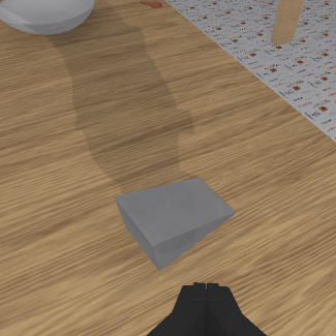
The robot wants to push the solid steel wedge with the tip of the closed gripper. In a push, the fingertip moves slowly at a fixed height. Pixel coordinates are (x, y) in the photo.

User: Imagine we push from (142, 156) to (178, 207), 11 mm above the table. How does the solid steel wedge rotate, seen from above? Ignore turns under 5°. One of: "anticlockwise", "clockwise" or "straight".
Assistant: clockwise

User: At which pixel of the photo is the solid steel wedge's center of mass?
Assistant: (169, 218)

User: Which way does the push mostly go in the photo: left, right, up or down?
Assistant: down
